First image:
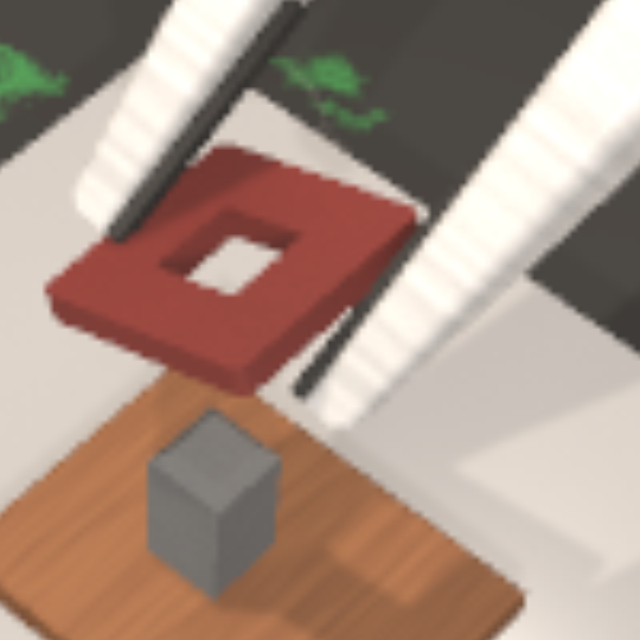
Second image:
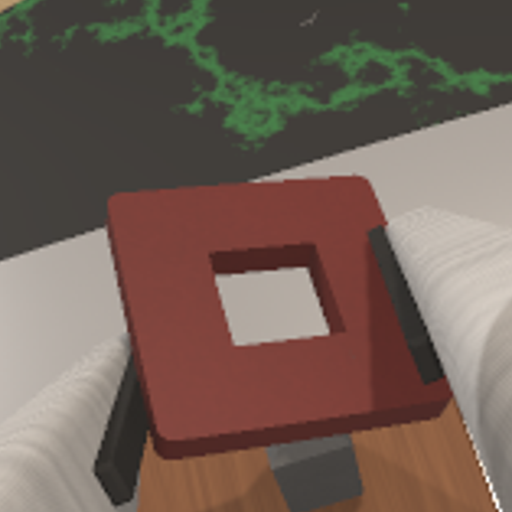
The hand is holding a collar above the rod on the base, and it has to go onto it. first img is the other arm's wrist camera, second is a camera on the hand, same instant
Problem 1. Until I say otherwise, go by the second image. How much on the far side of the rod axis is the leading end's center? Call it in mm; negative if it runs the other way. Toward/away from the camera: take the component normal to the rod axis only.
-2.5
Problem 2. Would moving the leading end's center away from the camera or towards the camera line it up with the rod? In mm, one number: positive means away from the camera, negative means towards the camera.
2.5
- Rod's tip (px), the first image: (215, 449)
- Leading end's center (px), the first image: (237, 280)
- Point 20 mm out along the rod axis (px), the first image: (222, 349)
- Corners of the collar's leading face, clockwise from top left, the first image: (49, 319), (229, 170), (429, 241), (246, 403)
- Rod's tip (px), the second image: (299, 414)
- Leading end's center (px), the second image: (269, 316)
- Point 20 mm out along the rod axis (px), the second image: (275, 342)
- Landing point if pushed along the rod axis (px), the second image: (306, 429)
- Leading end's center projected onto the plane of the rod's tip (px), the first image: (227, 435)
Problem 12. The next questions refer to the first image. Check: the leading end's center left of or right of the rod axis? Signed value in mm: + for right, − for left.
1.3
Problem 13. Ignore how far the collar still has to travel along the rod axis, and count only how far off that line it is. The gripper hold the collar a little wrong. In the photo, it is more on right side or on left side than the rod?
Right side
